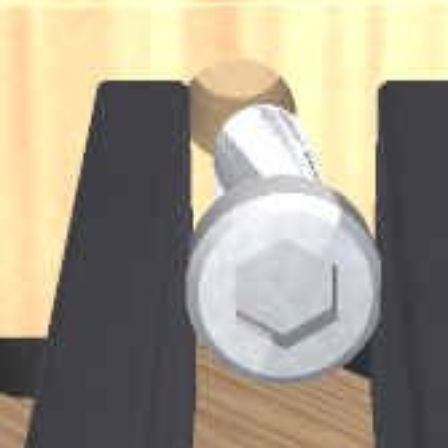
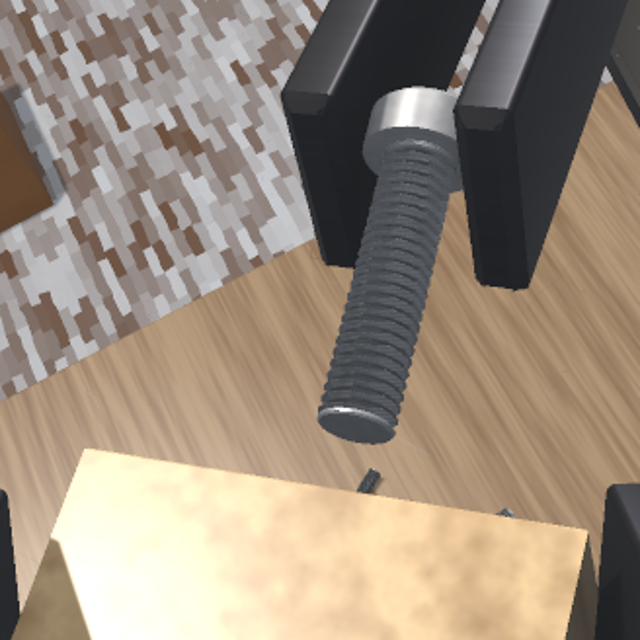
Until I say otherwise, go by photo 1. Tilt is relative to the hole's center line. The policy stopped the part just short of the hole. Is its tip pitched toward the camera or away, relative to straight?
Its tip is pitched away from the camera.
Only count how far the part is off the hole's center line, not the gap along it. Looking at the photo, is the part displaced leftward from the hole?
No
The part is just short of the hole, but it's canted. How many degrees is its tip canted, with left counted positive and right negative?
+2°
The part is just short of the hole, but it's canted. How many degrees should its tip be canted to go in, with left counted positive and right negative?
-2°
